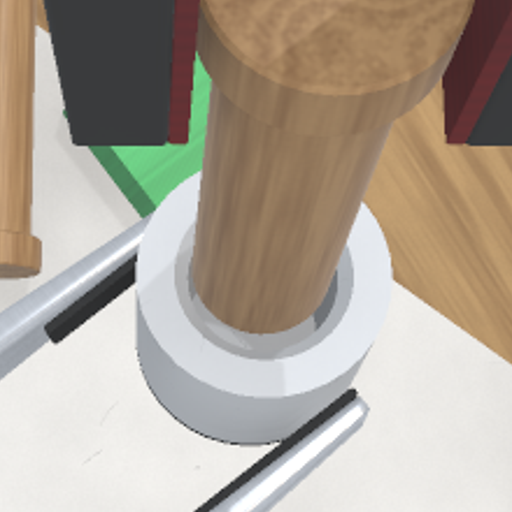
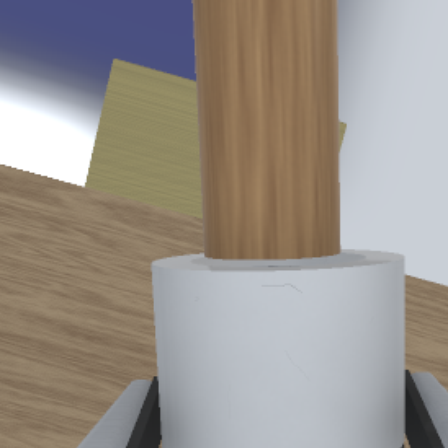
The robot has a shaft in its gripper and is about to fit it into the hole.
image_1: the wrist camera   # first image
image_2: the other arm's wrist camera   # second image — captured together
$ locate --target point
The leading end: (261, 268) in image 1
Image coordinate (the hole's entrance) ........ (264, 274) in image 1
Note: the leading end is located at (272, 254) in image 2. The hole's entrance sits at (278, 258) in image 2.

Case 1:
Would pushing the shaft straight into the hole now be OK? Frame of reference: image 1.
Yes. It's lined up and straight, so slide it straight in.
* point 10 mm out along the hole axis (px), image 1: (270, 247)
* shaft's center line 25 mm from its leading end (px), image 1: (279, 195)
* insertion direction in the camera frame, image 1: [0.00, 0.21, 0.98]
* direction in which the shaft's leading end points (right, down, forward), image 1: [0.00, 0.21, 0.98]
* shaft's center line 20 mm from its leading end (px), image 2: (268, 111)
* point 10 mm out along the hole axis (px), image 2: (276, 188)
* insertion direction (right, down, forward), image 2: [0.02, 0.97, 0.23]
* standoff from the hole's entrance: 0.0007 m
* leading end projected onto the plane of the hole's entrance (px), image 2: (272, 258)
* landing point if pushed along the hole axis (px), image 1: (260, 269)
